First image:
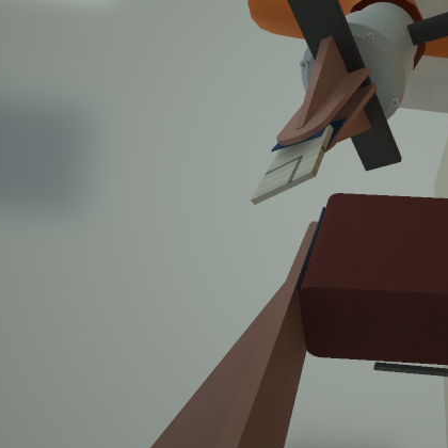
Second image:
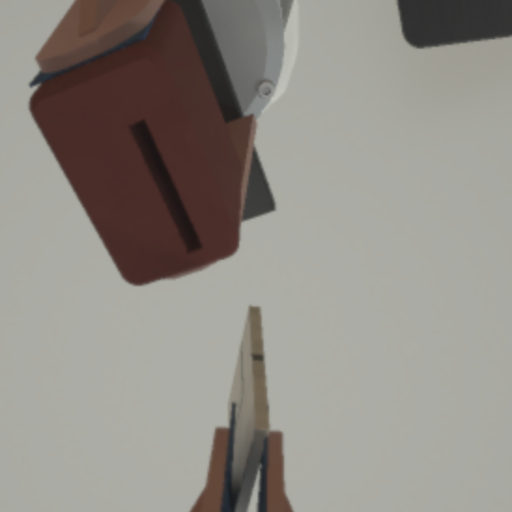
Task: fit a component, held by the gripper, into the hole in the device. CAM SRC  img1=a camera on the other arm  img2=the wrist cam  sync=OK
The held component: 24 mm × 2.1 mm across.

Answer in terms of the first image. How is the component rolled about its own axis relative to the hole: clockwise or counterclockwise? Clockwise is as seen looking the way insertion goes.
Clockwise
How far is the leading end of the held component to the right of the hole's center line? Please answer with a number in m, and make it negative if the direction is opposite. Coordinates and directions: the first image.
-0.0319
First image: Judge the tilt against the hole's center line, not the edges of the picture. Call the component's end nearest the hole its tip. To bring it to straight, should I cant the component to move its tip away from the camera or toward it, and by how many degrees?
Tip toward the camera, 2.0°
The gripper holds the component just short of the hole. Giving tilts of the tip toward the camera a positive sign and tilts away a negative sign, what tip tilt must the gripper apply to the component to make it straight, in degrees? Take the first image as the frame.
+2.0°
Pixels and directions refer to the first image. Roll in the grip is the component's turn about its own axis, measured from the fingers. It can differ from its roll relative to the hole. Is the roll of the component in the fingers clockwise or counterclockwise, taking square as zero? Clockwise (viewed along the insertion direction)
Clockwise
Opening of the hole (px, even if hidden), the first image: (386, 215)
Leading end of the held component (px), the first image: (282, 189)
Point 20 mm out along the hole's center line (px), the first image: (389, 179)
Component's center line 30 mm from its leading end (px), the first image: (304, 142)
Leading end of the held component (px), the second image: (243, 357)
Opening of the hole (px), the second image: (167, 190)
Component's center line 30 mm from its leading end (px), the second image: (247, 475)
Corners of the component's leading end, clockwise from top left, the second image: (248, 304), (260, 306), (238, 405), (227, 403)
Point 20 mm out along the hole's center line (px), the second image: (154, 248)
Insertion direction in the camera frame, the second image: [0.03, -0.64, 0.77]
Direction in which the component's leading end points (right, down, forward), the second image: [-0.01, -0.63, 0.78]
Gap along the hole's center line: 0.0083 m
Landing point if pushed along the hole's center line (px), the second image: (243, 332)
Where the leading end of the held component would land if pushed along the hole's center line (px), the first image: (273, 204)
